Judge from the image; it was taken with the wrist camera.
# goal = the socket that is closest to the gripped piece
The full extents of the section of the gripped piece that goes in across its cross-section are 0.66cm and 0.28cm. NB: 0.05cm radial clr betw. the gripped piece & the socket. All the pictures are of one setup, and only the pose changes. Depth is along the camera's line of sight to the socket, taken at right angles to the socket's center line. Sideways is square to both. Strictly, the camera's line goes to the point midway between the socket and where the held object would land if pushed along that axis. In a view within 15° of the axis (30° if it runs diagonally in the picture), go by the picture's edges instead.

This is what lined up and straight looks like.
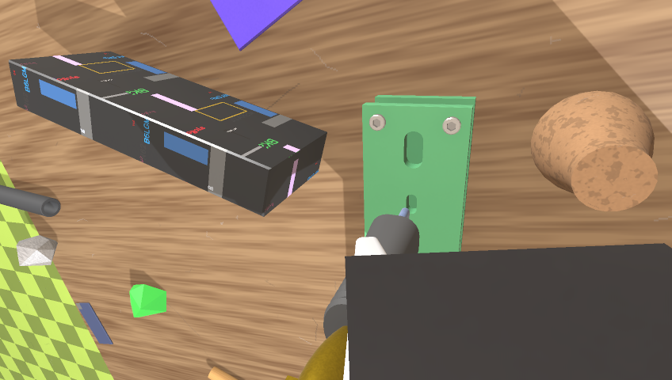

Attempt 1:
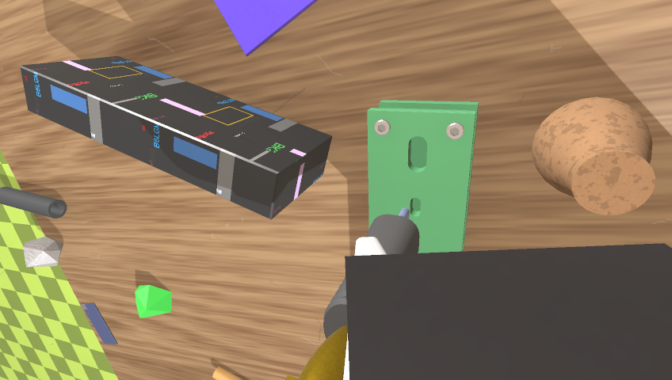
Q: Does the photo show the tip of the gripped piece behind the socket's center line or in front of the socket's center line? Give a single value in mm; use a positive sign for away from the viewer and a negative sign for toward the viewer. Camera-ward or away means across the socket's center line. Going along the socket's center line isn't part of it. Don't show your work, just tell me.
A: -2
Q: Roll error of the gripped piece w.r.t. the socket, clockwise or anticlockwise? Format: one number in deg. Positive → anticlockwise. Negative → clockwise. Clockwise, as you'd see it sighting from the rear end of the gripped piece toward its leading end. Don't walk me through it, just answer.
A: 0.0
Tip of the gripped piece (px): (405, 216)
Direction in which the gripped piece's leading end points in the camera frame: [0.37, -0.38, 0.84]
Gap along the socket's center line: 13 mm

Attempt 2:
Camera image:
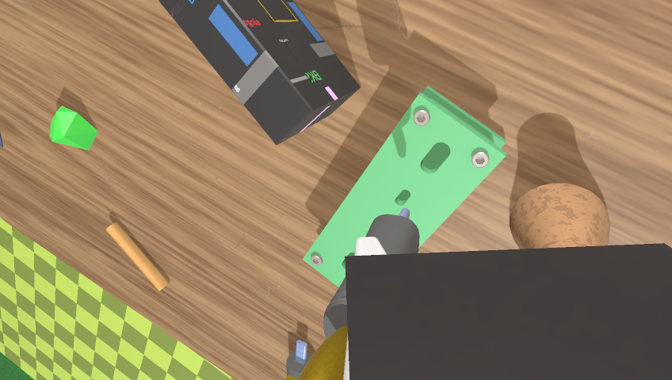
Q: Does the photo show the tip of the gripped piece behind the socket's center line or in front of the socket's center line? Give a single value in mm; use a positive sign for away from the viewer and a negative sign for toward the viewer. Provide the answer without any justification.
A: -3
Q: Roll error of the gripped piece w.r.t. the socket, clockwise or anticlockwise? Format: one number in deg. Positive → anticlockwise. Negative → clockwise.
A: 33.6
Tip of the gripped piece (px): (405, 216)
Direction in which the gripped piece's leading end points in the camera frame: [0.37, -0.38, 0.84]
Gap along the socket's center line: 17 mm

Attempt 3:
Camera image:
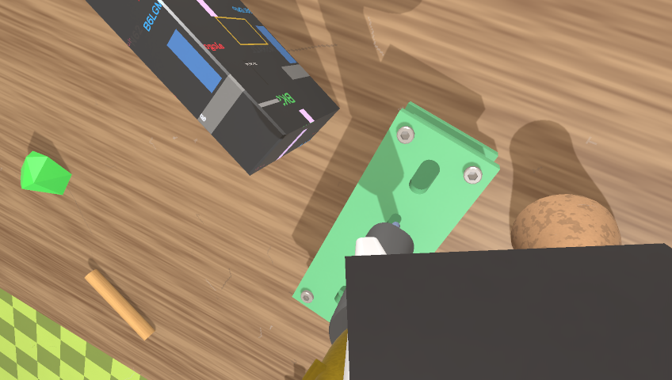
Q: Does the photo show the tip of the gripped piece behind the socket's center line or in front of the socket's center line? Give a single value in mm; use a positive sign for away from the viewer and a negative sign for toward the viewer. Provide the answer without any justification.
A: 1
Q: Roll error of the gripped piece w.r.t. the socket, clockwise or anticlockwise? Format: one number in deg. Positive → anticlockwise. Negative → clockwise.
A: -0.6
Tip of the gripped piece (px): (393, 229)
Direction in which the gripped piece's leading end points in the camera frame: [0.27, -0.28, 0.92]
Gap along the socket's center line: 3 mm

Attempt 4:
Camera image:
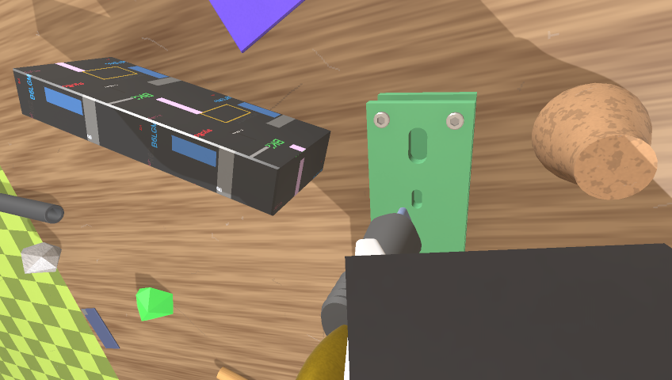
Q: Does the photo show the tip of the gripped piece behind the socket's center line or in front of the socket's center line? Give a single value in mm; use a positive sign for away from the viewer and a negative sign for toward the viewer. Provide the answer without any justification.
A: 0
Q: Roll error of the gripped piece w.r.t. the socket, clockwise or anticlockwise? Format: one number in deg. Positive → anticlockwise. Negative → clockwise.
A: 23.0
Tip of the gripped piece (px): (405, 215)
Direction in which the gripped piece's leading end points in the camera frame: [0.37, -0.38, 0.84]
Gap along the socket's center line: 14 mm

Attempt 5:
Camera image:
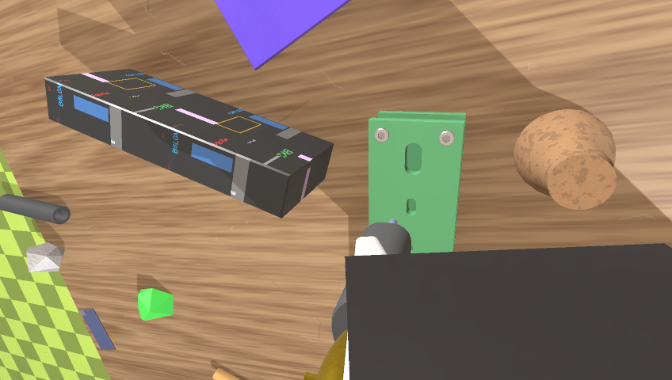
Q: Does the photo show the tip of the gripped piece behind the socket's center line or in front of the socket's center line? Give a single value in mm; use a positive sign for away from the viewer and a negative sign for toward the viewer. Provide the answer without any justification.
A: -3
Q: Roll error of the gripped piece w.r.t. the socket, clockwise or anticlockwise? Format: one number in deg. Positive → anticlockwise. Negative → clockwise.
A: 0.0
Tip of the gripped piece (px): (393, 227)
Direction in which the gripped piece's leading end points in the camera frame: [0.27, -0.30, 0.91]
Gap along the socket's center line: 26 mm

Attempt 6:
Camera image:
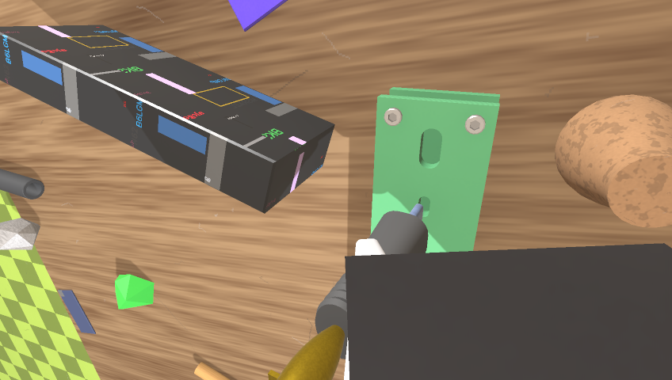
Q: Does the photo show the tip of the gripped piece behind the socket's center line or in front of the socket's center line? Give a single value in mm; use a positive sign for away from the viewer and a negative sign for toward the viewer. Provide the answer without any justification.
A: 1
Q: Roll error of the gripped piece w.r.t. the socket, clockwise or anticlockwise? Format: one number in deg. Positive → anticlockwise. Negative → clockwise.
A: 0.2
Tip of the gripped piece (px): (418, 212)
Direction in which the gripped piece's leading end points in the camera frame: [0.48, -0.41, 0.77]
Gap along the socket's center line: 3 mm

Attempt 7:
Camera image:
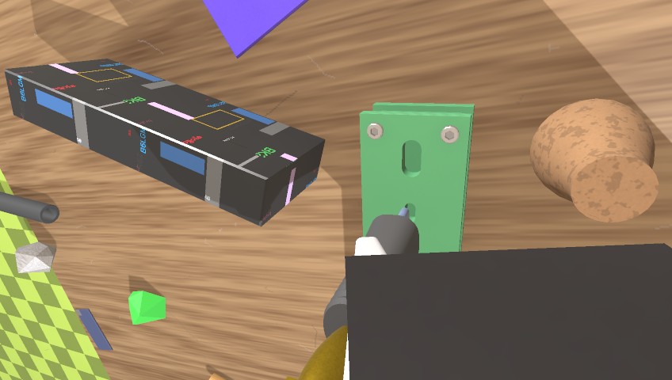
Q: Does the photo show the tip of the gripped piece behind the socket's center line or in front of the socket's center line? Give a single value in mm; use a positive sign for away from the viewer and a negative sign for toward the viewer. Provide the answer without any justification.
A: -2
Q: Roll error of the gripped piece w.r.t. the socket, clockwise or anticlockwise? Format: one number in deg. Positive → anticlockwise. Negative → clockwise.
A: 3.2
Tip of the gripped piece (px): (405, 216)
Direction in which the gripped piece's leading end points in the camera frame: [0.37, -0.38, 0.84]
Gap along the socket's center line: 7 mm
